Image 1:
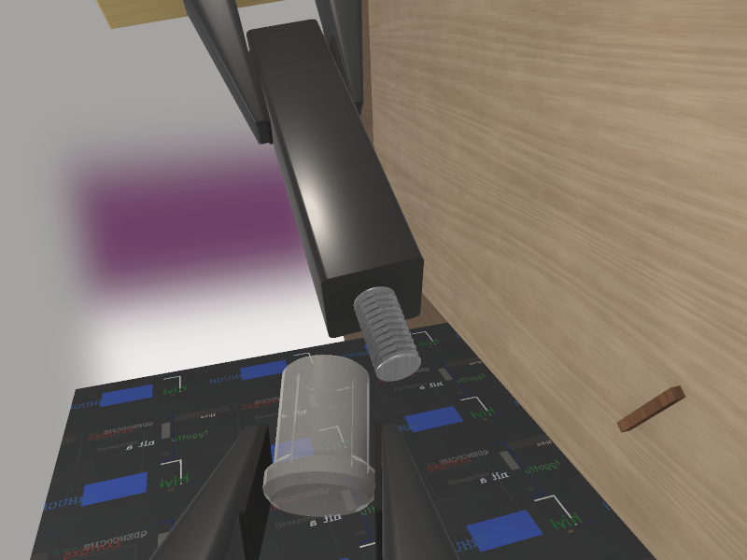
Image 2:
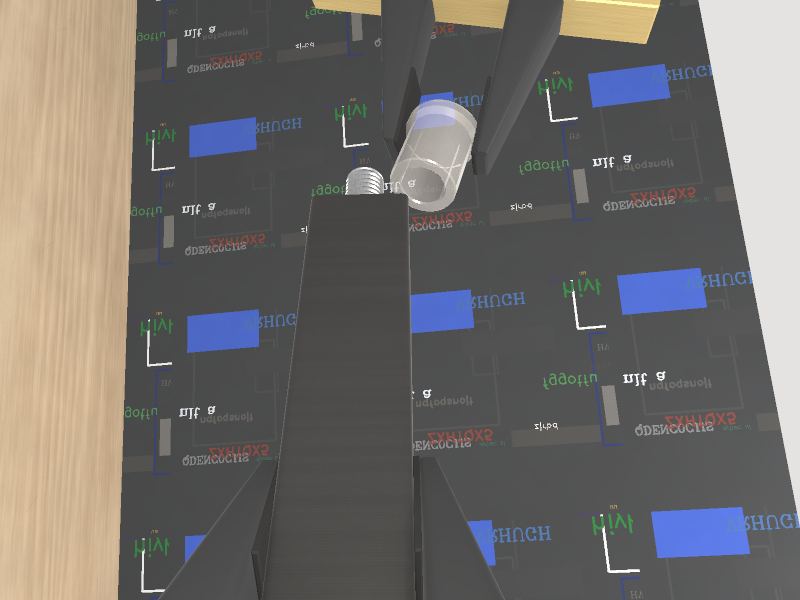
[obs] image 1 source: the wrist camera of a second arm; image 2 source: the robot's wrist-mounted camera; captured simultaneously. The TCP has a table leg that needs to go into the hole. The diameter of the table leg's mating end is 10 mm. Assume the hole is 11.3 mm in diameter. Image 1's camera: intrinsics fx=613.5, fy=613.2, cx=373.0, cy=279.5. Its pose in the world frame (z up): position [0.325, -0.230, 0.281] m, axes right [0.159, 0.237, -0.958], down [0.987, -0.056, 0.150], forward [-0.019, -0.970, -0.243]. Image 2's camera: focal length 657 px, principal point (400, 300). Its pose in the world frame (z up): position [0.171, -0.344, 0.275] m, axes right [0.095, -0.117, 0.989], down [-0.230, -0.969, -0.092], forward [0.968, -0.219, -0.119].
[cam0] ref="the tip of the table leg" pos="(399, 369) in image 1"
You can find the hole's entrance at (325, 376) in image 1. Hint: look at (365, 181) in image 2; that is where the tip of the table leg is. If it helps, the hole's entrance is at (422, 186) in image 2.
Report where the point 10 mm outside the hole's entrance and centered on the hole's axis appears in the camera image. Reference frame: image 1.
(327, 334)

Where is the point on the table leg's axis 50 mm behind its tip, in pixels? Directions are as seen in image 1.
(338, 201)

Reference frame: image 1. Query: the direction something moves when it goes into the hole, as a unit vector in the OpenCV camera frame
[0.01, 0.79, -0.62]

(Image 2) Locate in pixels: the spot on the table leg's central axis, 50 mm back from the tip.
(357, 335)

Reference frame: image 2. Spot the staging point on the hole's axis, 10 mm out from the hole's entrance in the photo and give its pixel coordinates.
(412, 212)

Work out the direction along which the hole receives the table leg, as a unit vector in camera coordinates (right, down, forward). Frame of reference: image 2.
[0.27, -0.75, 0.61]

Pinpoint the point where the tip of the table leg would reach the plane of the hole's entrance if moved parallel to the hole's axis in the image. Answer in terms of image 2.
(366, 177)

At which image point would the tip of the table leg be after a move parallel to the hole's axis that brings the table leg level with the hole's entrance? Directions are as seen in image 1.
(399, 375)

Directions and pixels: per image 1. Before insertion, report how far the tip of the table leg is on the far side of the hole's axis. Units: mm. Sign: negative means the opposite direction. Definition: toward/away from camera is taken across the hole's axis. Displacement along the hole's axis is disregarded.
-0.6

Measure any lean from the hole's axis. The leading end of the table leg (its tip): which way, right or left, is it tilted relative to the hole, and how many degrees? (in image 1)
Right, 16°

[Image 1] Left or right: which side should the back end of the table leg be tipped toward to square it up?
Right

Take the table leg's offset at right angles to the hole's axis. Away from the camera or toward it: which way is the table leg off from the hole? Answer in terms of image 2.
away
